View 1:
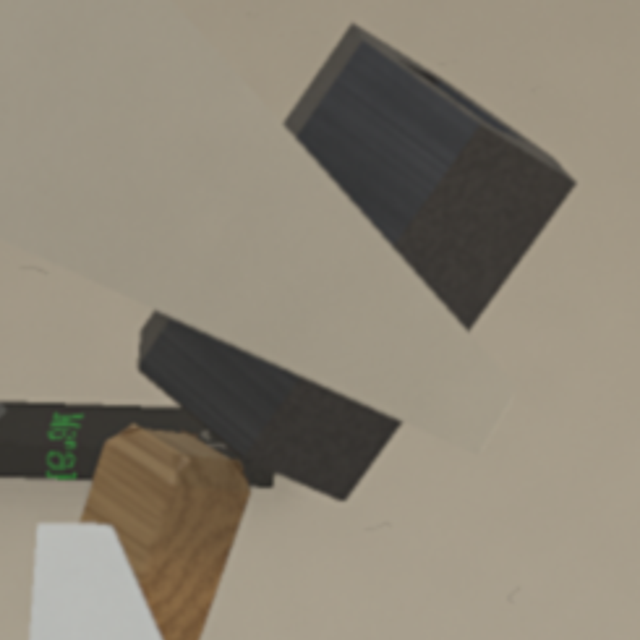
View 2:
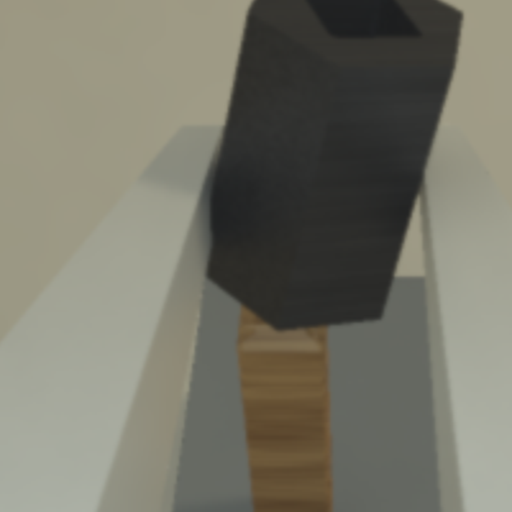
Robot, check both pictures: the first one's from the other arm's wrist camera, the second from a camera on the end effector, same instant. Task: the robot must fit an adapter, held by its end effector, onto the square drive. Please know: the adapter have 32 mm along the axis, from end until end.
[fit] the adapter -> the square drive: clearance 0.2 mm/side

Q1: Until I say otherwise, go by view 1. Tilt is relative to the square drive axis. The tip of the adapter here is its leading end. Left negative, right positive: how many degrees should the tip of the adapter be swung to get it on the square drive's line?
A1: 16°

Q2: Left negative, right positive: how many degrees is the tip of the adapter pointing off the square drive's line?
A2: -16°

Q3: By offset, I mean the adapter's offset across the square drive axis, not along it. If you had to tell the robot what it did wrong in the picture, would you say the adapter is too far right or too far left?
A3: I'd say it's too far right.

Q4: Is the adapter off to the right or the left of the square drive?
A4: It's off to the right.

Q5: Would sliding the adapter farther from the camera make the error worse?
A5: Yes

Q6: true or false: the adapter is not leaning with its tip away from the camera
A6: false

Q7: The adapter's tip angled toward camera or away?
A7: away

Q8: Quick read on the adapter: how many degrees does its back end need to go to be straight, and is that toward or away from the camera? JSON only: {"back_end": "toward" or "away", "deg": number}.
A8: {"back_end": "away", "deg": 2}
